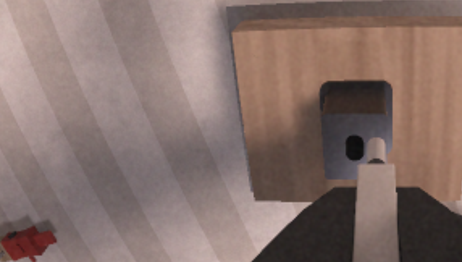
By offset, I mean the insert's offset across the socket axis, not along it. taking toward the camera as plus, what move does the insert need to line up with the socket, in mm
-5.3 mm

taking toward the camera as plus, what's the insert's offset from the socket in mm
+5.3 mm

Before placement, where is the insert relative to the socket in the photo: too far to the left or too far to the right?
It's too far to the right.

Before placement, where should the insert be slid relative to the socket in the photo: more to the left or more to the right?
It should be slid more to the left.
